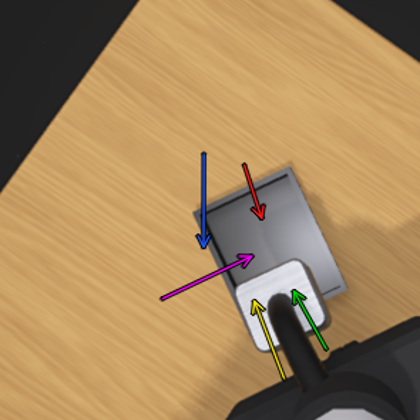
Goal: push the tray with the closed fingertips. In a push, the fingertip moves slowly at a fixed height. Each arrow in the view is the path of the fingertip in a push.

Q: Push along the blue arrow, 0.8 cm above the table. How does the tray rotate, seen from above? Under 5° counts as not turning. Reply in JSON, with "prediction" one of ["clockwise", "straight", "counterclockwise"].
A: {"prediction": "counterclockwise"}
